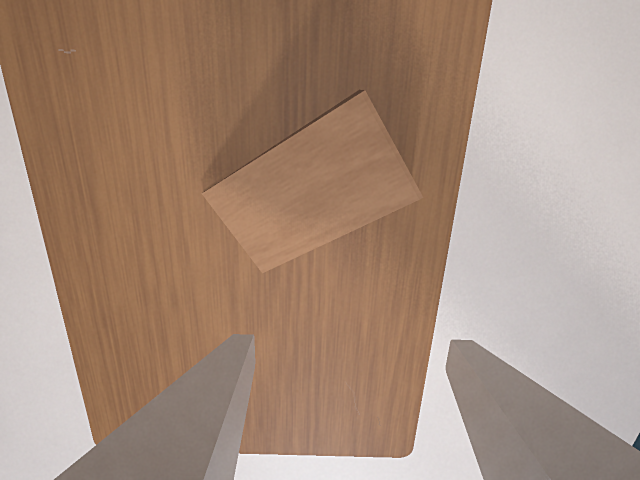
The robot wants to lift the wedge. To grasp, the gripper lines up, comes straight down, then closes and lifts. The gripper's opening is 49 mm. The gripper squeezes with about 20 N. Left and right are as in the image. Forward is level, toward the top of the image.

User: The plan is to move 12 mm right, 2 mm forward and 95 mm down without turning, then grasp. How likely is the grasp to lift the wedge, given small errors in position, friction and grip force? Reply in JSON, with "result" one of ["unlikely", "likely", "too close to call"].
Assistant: {"result": "unlikely"}

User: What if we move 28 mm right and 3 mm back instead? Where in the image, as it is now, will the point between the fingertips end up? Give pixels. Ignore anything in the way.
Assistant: (462, 360)

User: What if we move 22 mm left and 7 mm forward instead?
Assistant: (262, 327)

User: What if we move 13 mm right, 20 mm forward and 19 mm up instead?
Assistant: (433, 328)
